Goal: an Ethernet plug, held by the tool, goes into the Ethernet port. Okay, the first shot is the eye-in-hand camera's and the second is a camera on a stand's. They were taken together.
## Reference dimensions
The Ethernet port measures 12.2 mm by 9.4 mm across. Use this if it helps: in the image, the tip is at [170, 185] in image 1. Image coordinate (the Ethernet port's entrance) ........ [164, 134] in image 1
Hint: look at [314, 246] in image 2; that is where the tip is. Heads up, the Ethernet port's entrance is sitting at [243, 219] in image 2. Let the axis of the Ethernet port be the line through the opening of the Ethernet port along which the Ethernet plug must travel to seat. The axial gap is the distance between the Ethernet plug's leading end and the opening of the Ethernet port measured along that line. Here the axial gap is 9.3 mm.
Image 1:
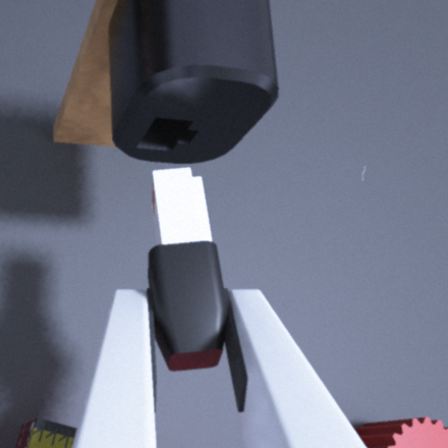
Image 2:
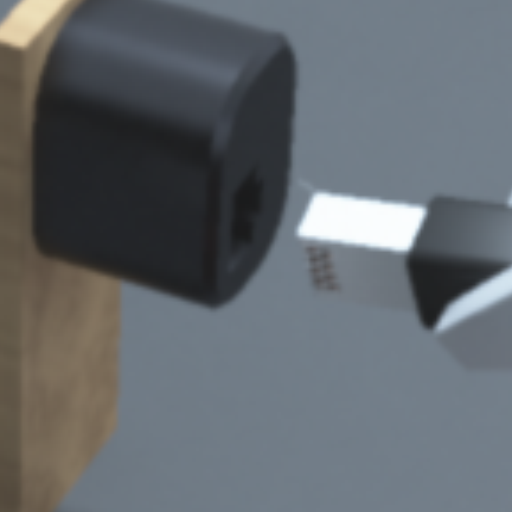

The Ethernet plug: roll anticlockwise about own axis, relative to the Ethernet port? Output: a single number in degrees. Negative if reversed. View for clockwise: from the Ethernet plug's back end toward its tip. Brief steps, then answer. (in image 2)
Across its tip, its midline runs from [302, 272] to [326, 219]
Matched to the Ethernet port, that would run from [301, 265] to [328, 227]
So it's rolled about 15° anticlockwise
Answer: 15
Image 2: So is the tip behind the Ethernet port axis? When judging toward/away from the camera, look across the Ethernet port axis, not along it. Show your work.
Image 2: tip at [314, 246], Ethernet port at [243, 219]
Image 1: tip at [170, 185], Ethernet port at [164, 134]
Let g be the gap along the axis, d the offset away from image 2's camera, and s the offset downward in image 2
s ≈ 0.6 mm
In image 2 it looks 9.5 mm out along the axis: 0.95 g + 0.31 d = 9.5
In image 1 it looks 0.5 mm across the axis (right is positive): 0.53 d - 0.85 s = 0.5
Solving: g = 9.4 mm, d = 1.9 mm
Answer: yes
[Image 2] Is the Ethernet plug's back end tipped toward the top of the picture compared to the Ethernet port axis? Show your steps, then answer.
Tip at [314, 246]
20 mm back along its center line: [465, 267]
If it were straight, that would be at [464, 292]
The difference has a component of 23.7 px toward the top of the picture
At about 8.33 px/mm, that's 23.7 / 8.33 = 2.8 mm
Its back end leans asin(2.8 / 20) = 8° that way, so its tip points toward the bottom of the picture
Answer: yes
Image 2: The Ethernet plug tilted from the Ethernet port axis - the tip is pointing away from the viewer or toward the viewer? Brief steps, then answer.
If it were straight, the Ethernet plug would be seen about 73° from end-on
It's seen about 68° from end-on
Its back end leans 73 - 68 = 5° toward the viewer, so its tip points away from the viewer
Answer: away
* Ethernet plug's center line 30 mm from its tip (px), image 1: [192, 340]
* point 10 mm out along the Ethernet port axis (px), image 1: [167, 185]
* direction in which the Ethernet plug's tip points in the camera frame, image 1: [-0.10, -0.91, 0.40]
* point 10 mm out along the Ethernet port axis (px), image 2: [317, 241]
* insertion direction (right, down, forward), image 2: [-0.91, -0.32, 0.28]
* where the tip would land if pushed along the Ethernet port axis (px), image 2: [246, 225]
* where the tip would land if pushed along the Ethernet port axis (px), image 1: [167, 139]
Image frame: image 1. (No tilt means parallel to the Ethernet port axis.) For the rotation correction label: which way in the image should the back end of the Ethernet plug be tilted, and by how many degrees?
Left, 4°
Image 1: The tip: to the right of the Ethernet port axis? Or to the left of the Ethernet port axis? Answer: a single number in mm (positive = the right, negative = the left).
0.5
